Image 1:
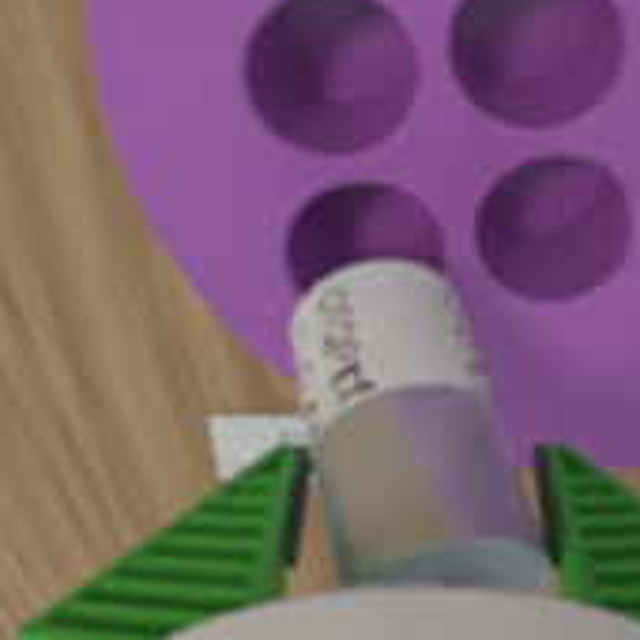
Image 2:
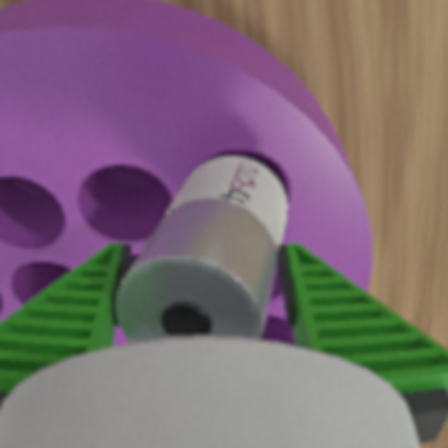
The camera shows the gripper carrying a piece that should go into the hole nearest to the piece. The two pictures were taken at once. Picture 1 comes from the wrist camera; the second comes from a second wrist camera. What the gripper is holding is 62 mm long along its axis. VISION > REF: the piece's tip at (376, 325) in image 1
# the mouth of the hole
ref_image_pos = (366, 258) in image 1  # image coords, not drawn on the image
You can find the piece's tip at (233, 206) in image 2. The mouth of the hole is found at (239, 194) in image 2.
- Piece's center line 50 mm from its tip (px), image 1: (431, 541)
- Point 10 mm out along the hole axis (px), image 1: (363, 282)
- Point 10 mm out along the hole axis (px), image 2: (240, 212)
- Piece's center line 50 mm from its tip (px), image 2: (198, 294)
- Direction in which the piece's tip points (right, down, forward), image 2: [0.22, -0.25, 0.94]
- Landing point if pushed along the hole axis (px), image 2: (231, 178)
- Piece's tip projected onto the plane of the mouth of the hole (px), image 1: (379, 285)
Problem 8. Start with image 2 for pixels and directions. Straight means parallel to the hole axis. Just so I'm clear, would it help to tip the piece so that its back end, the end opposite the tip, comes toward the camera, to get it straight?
No
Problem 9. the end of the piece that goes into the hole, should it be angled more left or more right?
left
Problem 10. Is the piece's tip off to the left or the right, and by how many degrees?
The right, 11°
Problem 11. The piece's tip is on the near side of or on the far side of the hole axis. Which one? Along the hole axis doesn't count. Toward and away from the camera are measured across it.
Near side
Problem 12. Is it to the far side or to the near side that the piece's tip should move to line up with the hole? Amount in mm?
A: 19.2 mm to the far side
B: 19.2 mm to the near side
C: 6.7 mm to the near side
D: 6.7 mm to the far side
D
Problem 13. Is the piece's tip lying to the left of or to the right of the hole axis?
Left
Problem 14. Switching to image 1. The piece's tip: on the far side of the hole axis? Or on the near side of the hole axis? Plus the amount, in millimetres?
Far side, 6.1 mm
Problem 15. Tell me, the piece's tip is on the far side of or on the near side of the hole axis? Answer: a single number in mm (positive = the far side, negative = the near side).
6.1
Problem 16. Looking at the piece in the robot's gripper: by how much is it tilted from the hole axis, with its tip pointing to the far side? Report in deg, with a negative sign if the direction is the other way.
-10
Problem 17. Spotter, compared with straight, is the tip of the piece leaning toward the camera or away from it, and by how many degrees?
Toward the camera, 10°
